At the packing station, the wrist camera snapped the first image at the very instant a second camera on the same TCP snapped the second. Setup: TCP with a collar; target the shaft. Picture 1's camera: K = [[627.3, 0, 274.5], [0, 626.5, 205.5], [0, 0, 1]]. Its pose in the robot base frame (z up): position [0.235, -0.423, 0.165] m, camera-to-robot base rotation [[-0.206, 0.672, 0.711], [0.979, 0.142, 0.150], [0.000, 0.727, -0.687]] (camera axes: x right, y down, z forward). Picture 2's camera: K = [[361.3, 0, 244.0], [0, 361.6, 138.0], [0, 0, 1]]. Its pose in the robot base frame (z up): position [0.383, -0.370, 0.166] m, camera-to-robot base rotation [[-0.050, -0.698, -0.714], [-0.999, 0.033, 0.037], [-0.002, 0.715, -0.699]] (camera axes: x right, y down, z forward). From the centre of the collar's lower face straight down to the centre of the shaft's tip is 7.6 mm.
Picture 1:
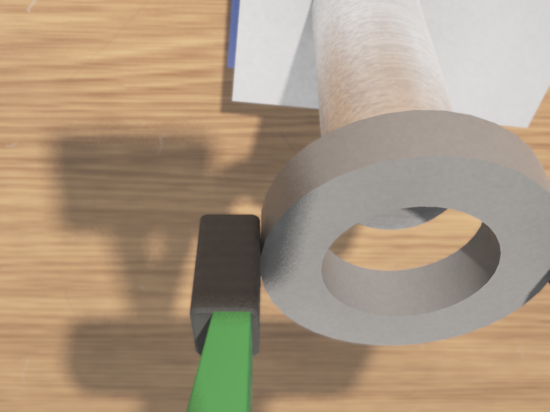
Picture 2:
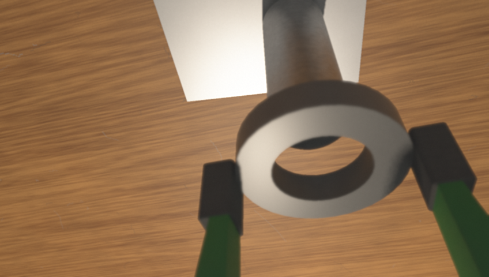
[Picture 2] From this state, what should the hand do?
It's lined up and straight, so push it straight on.
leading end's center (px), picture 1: (400, 220)
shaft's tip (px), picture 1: (398, 189)
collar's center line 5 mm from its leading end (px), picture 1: (405, 243)
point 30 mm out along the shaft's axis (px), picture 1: (426, 339)
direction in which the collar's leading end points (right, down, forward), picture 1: [0.00, -0.73, 0.69]
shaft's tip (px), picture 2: (311, 126)
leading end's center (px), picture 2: (317, 145)
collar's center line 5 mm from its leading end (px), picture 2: (319, 158)
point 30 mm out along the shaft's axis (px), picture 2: (326, 211)
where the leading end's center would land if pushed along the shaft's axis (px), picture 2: (313, 126)
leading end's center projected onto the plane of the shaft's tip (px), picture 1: (394, 187)
